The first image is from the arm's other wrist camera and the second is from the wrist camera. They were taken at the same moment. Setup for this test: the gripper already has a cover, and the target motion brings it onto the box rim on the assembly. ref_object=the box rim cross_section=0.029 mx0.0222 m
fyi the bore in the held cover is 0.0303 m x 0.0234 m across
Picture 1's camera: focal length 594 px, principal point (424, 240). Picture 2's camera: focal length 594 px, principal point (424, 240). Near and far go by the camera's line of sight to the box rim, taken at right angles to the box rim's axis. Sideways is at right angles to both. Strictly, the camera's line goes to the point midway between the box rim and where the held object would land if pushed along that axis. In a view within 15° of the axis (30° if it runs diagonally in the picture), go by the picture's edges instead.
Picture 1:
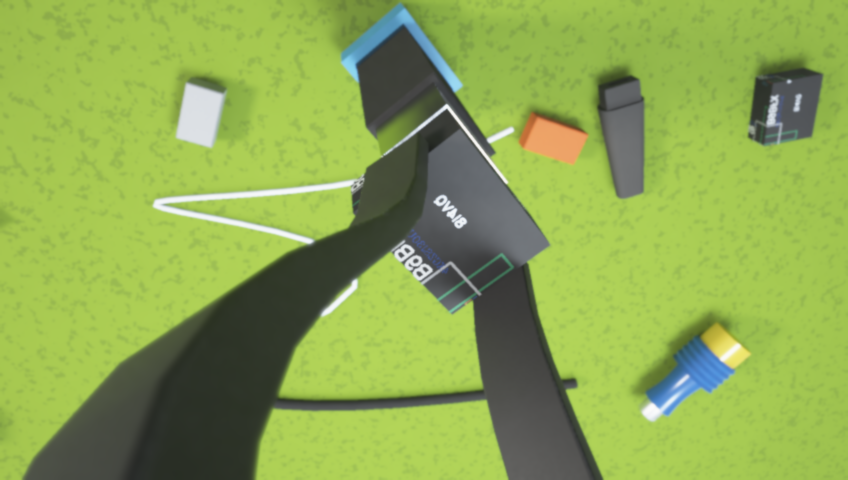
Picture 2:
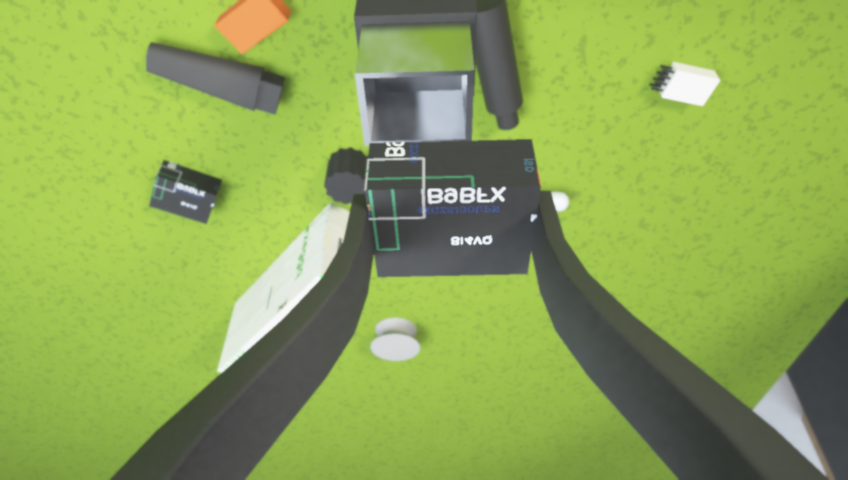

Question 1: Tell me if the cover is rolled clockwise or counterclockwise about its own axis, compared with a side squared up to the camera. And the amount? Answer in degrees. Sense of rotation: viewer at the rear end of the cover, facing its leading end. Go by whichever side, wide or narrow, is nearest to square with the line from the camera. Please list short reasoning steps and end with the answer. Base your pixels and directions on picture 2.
Across its leading end, its midline runs from (375, 189) to (525, 185)
Square to the camera, that would run from (375, 190) to (526, 184)
So it's rolled about 2° clockwise
Answer: 2 degrees clockwise
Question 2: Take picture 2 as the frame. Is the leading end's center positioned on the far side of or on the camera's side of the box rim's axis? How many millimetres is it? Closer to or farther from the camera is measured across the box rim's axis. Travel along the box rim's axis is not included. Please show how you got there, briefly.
Picture 2: leading end at (450, 187), box rim at (416, 109)
Picture 1: leading end at (444, 200), box rim at (445, 170)
Let g be the gap along the axis, d the offset away from picture 2's camera, and s the offset to the right in picture 2
s ≈ 7.8 mm
In picture 2 it looks 16.5 mm out along the axis: 0.58 g + 0.81 d - 0.04 s = 16.5
In picture 1 it looks -3.1 mm across the axis (right is positive): 0.97 d - 0.24 s = -3.1
Solving: g = 30.8 mm, d = -1.3 mm
Answer: 1.3 mm to the camera's side
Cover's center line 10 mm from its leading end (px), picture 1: (451, 219)
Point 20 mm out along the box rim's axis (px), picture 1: (459, 200)
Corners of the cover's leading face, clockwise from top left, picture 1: (350, 183), (447, 106), (531, 214), (441, 279)
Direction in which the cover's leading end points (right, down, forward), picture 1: [-0.13, -0.48, 0.87]
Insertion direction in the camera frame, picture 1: [-0.13, -0.48, 0.87]
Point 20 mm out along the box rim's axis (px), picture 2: (415, 160)
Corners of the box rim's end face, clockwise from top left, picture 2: (354, 73), (474, 70), (471, 142), (364, 145)
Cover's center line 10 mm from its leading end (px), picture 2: (451, 220)
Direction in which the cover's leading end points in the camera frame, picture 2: [0.00, -0.74, 0.67]
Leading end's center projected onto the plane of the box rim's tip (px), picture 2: (447, 105)
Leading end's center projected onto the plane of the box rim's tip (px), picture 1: (425, 152)
